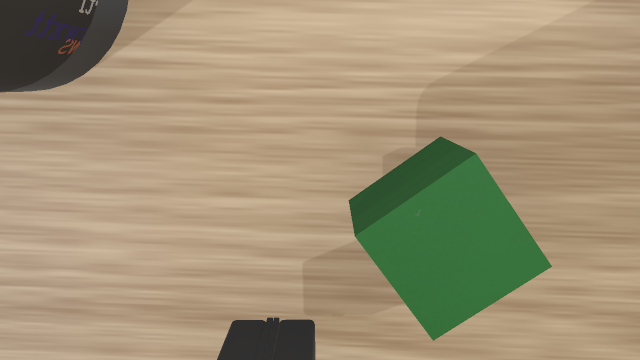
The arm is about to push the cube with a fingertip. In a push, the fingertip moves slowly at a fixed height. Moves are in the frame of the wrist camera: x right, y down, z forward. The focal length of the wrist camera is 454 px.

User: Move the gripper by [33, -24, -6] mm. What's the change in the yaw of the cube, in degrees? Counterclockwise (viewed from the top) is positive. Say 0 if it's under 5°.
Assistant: 0

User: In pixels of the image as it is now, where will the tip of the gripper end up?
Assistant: [408, 257]

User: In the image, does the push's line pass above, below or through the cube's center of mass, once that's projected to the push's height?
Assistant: Through it

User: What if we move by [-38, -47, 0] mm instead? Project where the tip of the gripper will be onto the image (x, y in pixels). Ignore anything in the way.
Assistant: [123, 161]
